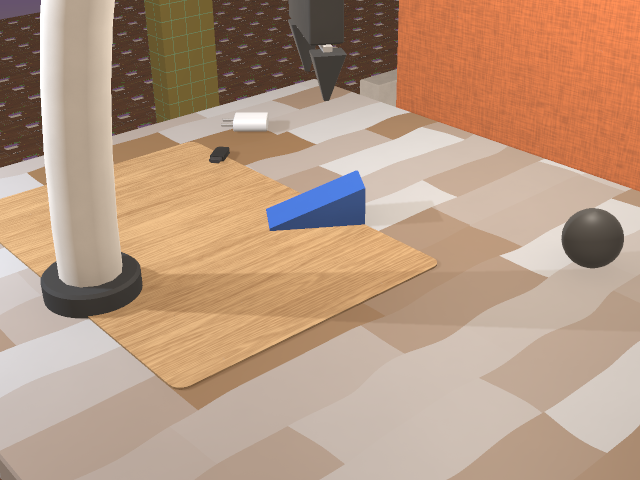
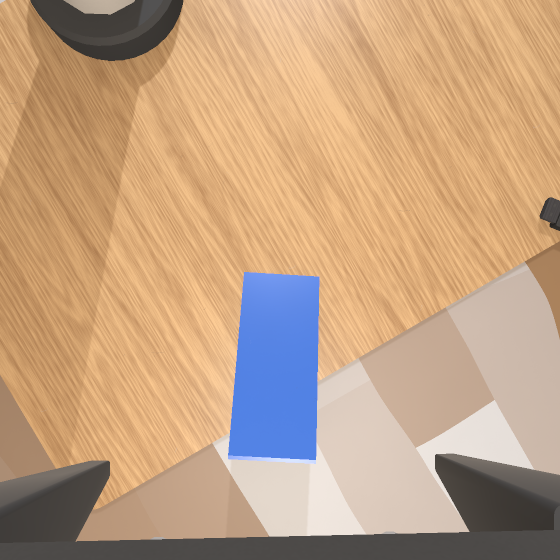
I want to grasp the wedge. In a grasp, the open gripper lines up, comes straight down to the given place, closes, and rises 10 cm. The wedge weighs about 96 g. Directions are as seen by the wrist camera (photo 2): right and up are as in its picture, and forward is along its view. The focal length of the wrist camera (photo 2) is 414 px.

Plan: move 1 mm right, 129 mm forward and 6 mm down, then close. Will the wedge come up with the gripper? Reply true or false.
true
